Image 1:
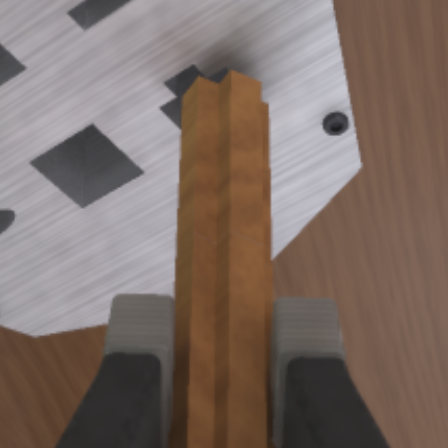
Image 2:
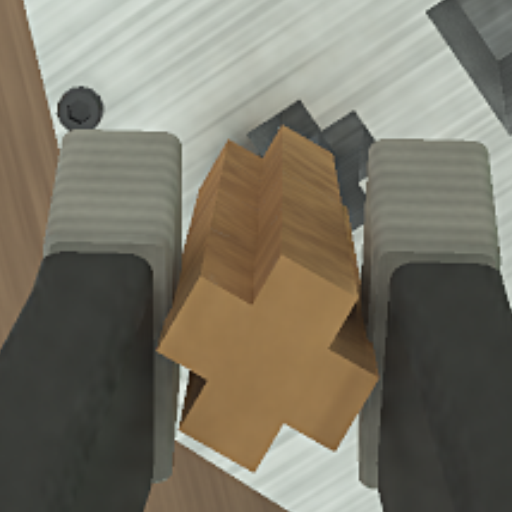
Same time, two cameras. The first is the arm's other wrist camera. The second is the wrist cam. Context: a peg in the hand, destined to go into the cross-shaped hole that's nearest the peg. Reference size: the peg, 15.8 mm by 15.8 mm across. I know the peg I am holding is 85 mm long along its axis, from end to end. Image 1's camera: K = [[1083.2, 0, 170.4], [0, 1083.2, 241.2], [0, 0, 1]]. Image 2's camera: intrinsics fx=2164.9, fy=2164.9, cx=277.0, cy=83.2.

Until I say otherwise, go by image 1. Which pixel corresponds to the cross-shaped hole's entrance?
(202, 99)
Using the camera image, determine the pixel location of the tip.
(225, 100)
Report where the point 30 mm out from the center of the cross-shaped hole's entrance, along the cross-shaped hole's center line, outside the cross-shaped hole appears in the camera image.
(209, 204)
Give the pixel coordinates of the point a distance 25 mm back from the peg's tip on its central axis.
(224, 200)
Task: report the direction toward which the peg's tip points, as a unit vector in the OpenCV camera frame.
[0.04, -0.81, 0.58]
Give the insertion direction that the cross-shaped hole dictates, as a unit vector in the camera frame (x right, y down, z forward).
[-0.02, -0.73, 0.68]
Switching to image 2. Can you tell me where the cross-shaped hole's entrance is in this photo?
(313, 174)
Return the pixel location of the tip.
(273, 198)
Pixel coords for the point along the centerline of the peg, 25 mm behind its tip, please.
(272, 234)
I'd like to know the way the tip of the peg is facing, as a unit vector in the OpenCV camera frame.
[0.00, -0.10, 1.00]
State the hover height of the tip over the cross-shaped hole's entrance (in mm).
3
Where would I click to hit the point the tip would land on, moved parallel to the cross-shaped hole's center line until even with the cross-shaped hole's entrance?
(274, 190)
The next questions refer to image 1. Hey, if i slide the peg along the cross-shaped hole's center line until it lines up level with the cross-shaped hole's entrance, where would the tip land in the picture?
(224, 90)
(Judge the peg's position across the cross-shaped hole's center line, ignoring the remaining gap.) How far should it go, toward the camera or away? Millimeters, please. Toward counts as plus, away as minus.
-2 mm
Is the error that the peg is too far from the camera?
No
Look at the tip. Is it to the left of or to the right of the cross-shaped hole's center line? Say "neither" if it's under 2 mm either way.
Right
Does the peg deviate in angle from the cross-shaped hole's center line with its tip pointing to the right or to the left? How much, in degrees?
4° right
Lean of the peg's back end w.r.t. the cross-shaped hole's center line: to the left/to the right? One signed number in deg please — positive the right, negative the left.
-4
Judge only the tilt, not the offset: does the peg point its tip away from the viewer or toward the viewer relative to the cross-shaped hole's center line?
Toward
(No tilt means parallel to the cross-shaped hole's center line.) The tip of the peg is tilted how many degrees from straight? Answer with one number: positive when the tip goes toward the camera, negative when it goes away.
+7°
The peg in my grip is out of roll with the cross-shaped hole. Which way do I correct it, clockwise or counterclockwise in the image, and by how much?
Clockwise, by 26°.
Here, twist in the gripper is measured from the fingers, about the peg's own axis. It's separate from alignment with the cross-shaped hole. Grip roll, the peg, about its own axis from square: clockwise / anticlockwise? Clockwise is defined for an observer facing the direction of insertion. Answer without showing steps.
Clockwise
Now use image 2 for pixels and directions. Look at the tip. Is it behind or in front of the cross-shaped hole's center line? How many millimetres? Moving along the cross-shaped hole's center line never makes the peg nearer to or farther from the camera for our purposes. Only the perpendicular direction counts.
3 mm behind
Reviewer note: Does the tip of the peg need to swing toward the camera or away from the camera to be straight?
The tip needs to swing 8° toward the camera.
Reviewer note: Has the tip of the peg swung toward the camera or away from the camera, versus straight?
The tip has swung 8° away from the camera.
